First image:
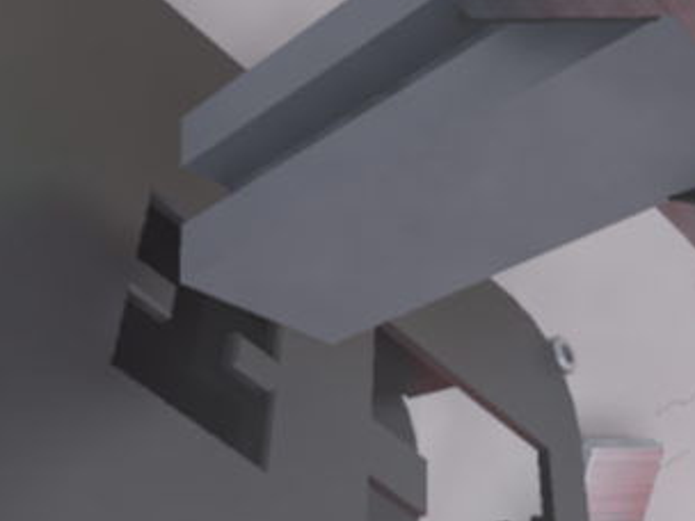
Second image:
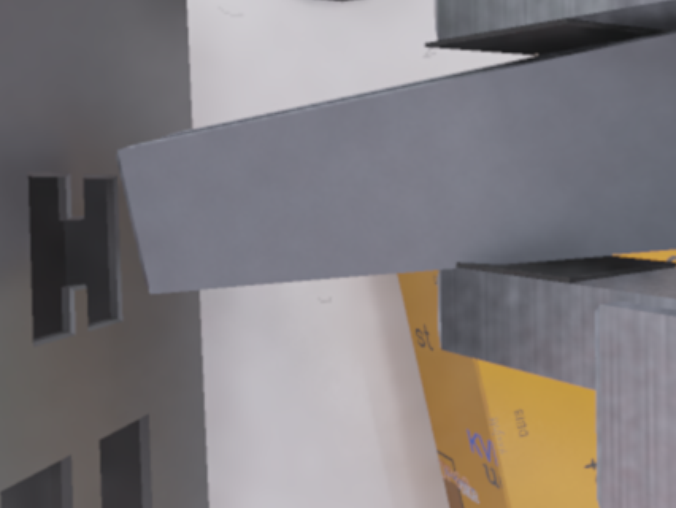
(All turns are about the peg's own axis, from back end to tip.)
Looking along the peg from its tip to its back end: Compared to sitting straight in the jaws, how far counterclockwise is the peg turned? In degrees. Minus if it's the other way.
-8
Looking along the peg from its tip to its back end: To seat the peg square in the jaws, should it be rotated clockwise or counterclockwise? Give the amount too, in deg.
counterclockwise, 8°
